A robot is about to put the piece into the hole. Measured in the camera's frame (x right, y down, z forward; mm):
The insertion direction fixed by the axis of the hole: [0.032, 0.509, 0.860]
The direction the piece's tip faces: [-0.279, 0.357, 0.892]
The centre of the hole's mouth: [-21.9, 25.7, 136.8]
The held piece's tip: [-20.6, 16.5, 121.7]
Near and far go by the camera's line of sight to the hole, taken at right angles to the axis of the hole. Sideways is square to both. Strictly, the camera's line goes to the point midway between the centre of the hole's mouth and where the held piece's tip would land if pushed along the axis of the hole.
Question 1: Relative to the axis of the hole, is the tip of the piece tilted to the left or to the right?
left

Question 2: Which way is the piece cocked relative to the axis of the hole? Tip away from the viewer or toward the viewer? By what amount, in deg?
away, 16°

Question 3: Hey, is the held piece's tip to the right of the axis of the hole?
yes
